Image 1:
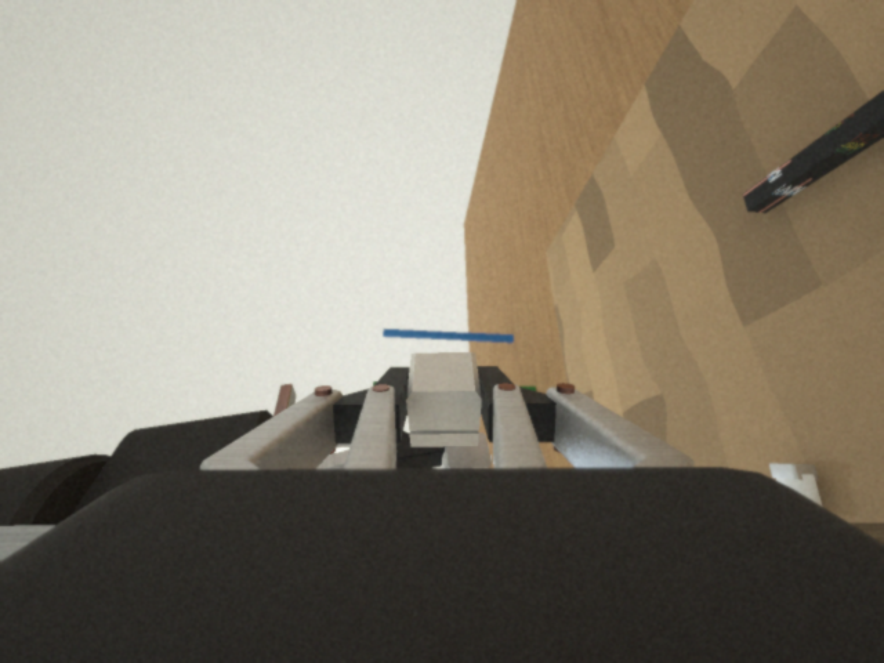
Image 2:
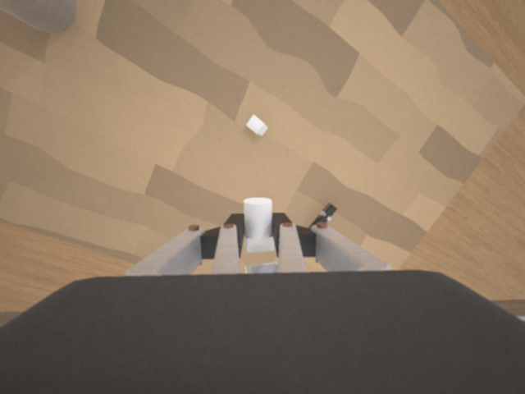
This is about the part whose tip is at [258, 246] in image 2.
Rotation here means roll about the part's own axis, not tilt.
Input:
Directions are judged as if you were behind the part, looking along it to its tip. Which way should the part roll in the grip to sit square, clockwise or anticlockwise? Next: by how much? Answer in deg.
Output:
Clockwise, 8°

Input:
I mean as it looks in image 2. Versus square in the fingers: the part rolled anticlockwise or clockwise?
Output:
Anticlockwise

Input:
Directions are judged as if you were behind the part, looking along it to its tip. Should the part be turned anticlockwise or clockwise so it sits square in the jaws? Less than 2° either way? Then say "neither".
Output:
Clockwise

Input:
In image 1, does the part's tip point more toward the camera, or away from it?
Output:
Toward

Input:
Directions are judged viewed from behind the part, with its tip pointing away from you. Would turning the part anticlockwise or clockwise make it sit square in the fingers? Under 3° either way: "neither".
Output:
Clockwise
